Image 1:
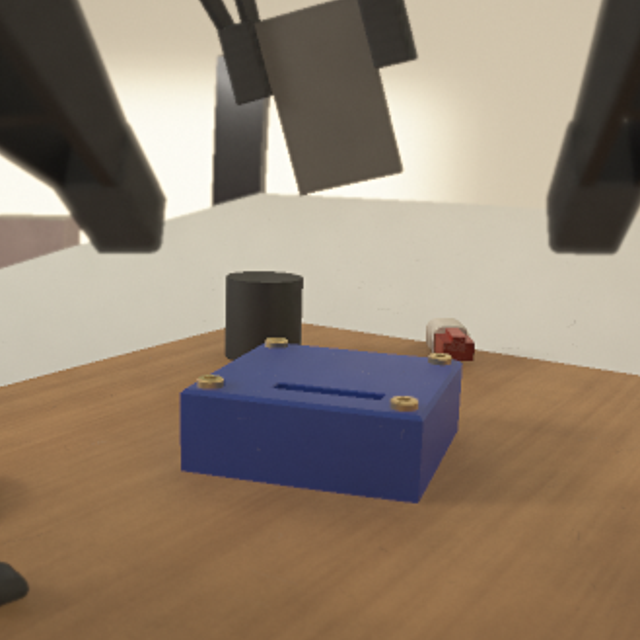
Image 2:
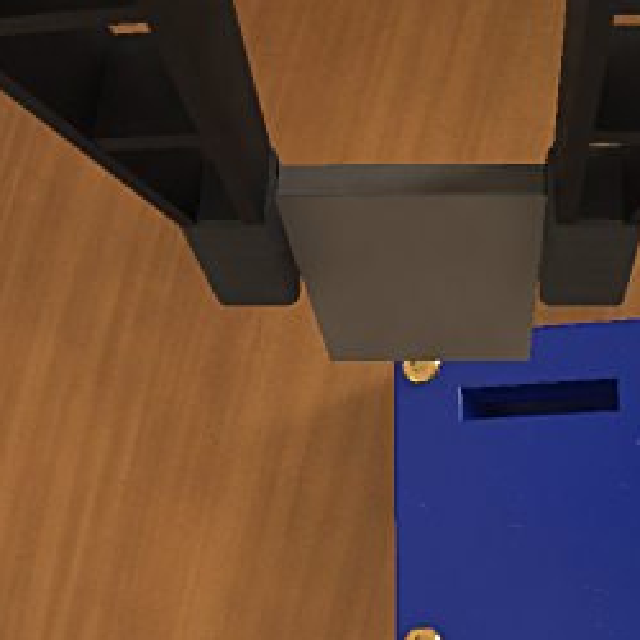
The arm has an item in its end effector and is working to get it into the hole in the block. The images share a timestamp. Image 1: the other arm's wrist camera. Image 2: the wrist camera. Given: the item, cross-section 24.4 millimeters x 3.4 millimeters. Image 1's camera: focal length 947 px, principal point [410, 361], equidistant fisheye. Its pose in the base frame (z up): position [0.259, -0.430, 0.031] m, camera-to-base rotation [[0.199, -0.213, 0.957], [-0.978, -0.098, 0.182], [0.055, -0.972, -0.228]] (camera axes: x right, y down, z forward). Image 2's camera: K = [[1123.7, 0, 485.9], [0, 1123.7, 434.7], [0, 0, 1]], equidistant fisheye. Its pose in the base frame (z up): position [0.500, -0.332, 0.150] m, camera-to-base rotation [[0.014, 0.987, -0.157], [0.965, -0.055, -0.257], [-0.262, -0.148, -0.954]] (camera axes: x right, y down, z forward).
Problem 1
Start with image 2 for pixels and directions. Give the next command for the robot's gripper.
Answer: Swing the item's tail end 15.2 degrees to the left and 8.5 degrees toward the bottom of the picture, pivoting on its tip. Shift the item 3 mm to the right and 2 mm toward the top of the picture. Then slide it straight in.

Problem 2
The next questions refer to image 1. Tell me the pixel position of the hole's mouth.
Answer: [327, 390]

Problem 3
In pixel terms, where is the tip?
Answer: [351, 183]

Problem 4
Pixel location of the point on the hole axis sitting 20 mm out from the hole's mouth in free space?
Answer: [331, 306]

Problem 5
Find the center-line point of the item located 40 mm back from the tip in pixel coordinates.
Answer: [307, 12]

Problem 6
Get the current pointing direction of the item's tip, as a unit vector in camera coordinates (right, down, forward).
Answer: [0.24, 0.92, 0.31]

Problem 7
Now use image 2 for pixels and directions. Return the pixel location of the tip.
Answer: [429, 348]

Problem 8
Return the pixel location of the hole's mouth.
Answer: [537, 398]

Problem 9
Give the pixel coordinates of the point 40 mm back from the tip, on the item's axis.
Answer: [410, 184]

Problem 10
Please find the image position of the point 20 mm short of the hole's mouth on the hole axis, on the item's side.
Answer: [508, 374]

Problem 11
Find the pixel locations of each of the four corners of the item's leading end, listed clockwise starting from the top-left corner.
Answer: [332, 335], [528, 335], [529, 361], [330, 361]

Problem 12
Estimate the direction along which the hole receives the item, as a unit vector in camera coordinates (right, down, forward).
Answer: [0.26, 0.15, 0.95]

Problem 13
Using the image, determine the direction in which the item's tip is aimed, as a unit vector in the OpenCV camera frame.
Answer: [0.00, 0.30, 0.95]

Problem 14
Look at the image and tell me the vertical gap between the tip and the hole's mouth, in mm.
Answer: 48 mm

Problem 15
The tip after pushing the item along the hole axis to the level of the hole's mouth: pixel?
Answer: [520, 413]

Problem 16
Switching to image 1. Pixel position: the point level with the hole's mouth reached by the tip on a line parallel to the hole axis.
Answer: [342, 389]
